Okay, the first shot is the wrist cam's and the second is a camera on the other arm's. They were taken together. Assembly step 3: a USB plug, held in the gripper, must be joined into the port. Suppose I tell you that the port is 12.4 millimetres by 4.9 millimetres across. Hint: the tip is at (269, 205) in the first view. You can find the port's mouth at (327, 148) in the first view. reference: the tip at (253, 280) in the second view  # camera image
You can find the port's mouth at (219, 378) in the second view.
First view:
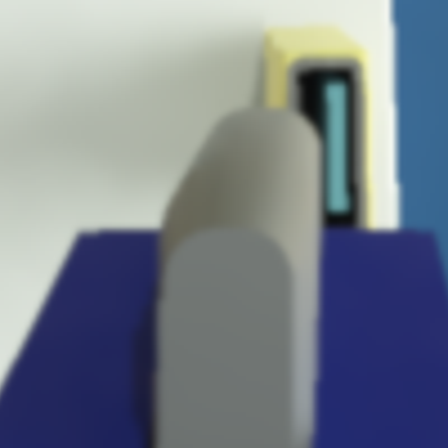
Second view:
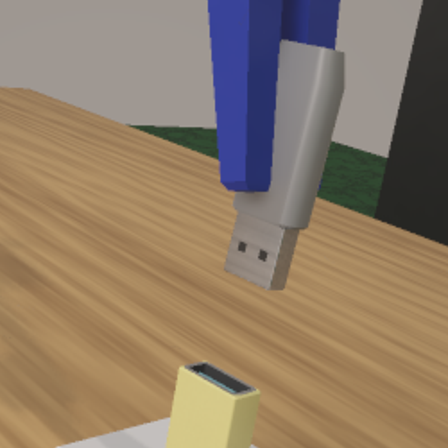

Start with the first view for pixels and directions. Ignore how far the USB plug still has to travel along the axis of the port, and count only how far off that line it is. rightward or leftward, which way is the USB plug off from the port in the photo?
leftward
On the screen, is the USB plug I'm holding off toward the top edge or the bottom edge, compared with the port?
bottom
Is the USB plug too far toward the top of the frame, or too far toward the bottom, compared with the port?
Too far toward the bottom
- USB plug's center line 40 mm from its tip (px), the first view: (232, 355)
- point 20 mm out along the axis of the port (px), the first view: (349, 189)
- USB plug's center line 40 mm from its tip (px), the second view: (306, 68)
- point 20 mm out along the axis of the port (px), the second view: (238, 278)
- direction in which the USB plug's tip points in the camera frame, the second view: [-0.21, 0.95, 0.22]
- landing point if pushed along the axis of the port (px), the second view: (235, 371)
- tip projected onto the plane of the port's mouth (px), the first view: (259, 164)
